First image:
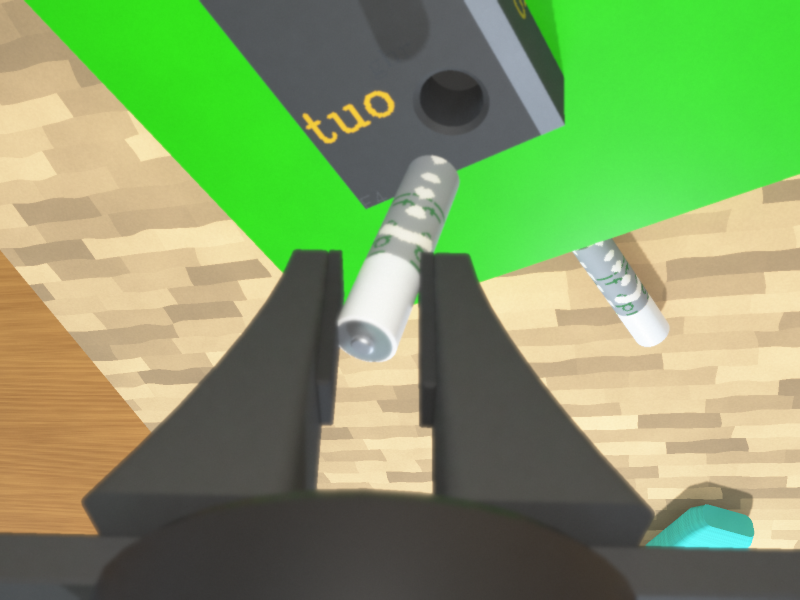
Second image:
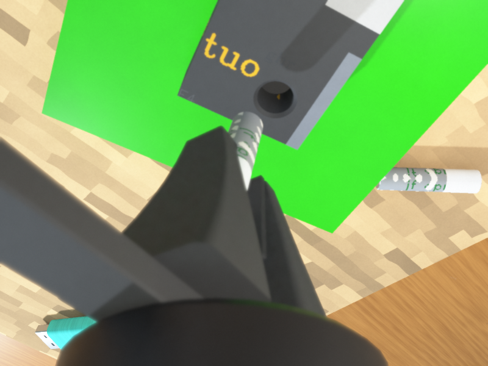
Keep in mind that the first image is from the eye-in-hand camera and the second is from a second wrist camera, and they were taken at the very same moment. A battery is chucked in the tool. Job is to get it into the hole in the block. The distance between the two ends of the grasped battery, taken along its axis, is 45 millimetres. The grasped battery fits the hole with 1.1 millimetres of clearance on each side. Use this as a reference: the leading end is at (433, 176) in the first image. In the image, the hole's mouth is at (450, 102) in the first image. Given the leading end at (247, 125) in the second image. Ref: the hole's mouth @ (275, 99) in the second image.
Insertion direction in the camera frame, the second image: [0.08, -0.64, 0.76]
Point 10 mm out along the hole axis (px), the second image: (274, 115)
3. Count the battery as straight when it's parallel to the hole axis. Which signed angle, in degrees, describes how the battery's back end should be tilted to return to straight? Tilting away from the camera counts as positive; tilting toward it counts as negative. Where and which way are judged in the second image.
+7°
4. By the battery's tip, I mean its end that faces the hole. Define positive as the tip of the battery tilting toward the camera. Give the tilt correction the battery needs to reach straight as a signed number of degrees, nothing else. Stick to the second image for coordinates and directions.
7
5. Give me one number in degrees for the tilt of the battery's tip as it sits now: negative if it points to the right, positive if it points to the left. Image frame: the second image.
-4°
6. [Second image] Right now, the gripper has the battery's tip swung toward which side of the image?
Right
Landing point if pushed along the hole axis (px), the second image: (249, 106)
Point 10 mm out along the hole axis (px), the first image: (445, 131)
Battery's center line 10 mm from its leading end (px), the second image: (242, 139)
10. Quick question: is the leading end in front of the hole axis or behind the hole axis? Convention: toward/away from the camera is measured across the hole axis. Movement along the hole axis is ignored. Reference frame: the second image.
Behind
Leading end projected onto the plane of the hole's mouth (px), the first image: (440, 141)
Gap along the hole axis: 12 mm
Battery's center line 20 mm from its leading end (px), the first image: (405, 243)
